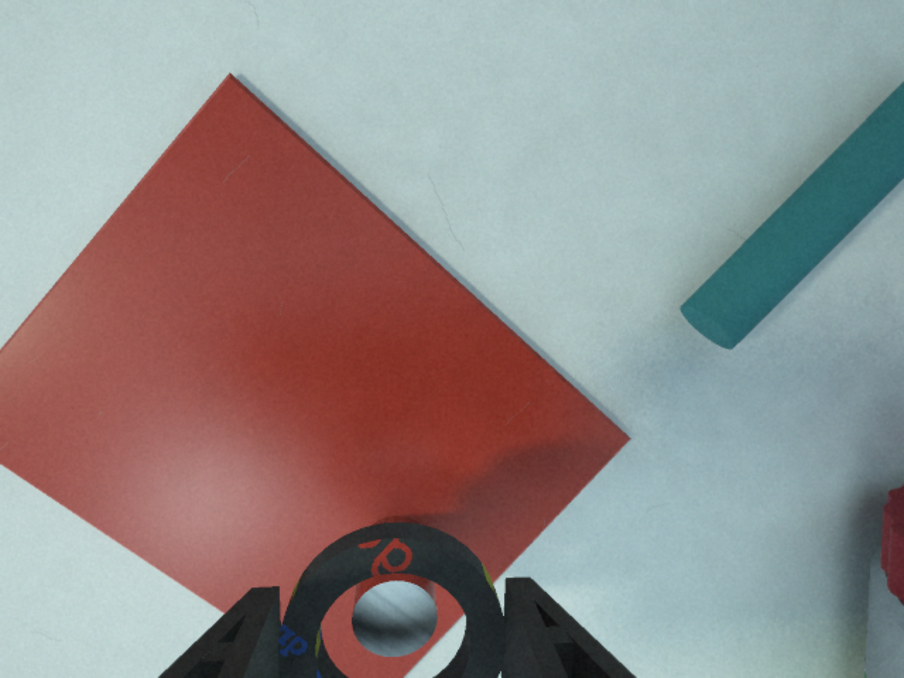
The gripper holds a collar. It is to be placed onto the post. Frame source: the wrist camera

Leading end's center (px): [394, 622]
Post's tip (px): [395, 619]
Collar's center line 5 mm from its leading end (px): [394, 646]
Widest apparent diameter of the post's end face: 86 px
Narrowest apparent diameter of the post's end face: 75 px
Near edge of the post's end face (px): [395, 581]
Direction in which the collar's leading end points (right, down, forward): [-0.10, -0.10, 0.99]
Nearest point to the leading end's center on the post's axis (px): [394, 644]
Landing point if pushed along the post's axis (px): [395, 599]
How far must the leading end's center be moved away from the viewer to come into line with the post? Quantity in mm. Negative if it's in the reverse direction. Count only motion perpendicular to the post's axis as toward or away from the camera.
4
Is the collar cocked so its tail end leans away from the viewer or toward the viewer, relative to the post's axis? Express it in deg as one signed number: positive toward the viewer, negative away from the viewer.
5
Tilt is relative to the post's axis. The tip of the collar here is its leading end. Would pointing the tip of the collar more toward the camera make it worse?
No
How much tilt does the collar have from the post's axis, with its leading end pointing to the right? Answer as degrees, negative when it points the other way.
0
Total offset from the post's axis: 4 mm
